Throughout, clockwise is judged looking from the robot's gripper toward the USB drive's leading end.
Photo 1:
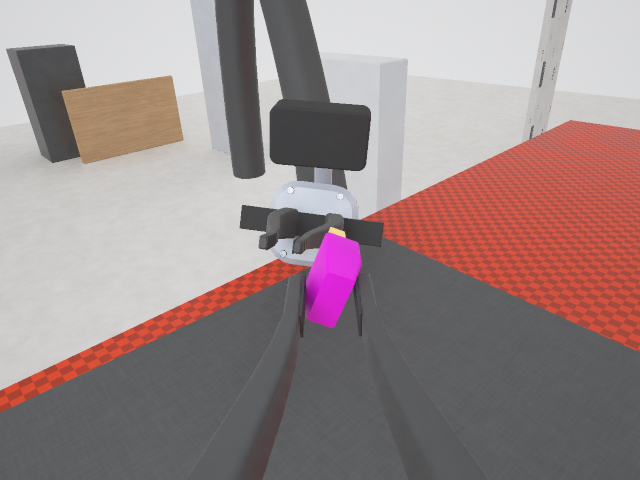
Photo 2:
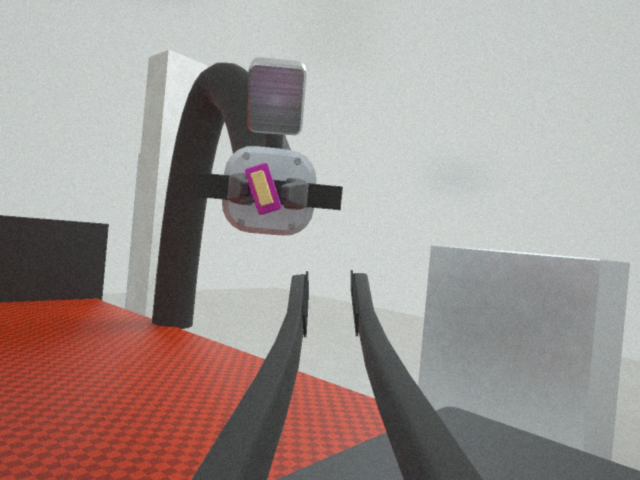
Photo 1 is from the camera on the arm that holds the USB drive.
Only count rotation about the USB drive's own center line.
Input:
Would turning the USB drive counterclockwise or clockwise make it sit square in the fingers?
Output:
Counterclockwise

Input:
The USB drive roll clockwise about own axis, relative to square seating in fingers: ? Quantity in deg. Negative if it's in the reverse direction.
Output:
22.6
